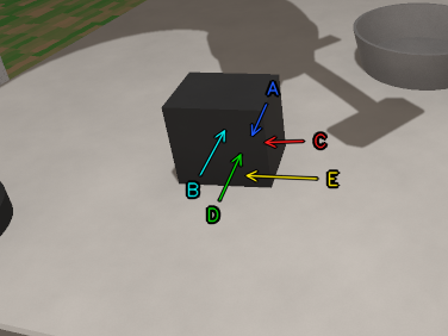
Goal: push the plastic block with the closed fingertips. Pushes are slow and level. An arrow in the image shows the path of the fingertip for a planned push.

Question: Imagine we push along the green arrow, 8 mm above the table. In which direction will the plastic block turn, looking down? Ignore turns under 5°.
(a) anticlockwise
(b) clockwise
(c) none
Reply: a
